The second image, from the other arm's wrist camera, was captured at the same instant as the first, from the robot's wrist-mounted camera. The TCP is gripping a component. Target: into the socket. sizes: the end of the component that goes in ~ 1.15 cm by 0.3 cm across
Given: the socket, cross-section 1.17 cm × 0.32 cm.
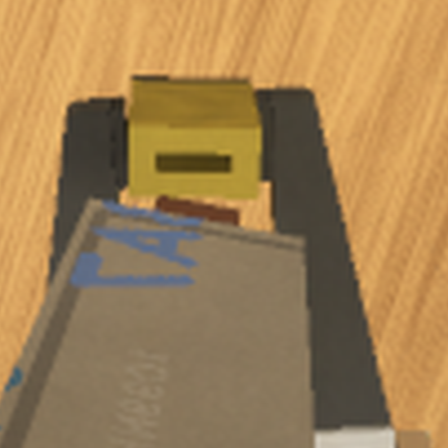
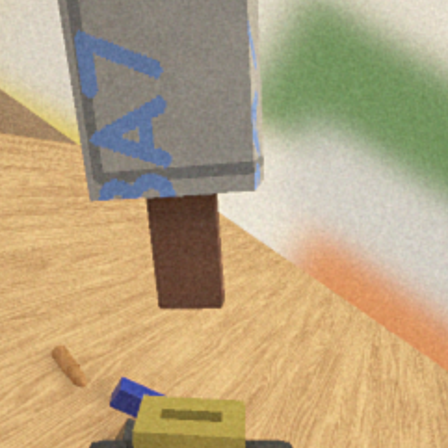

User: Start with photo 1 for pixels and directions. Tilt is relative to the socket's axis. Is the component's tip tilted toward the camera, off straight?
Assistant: No.
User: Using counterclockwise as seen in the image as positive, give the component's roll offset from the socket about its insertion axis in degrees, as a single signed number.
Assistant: -8
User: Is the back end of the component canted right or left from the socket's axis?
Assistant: left
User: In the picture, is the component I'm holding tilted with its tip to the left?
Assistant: No
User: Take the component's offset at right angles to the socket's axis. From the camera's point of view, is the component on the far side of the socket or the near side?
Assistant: The near side
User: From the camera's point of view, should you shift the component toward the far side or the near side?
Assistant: The far side
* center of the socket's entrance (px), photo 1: (194, 163)
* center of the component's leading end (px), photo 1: (197, 211)
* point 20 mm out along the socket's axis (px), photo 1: (198, 220)
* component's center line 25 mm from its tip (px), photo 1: (182, 291)
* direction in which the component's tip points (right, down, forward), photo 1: [0.11, -0.30, 0.95]
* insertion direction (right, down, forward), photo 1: [0.00, -0.36, 0.93]
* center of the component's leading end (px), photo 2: (192, 306)
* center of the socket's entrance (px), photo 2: (191, 415)
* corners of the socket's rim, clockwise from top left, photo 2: (161, 408), (222, 412), (222, 422), (159, 418)
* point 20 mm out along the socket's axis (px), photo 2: (192, 319)
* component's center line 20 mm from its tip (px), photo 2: (181, 191)
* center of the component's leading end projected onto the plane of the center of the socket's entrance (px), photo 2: (191, 408)
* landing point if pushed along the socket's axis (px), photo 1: (192, 150)
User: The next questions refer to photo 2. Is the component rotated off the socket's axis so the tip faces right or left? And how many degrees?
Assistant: 6° right
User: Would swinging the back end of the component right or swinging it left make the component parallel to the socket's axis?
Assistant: right
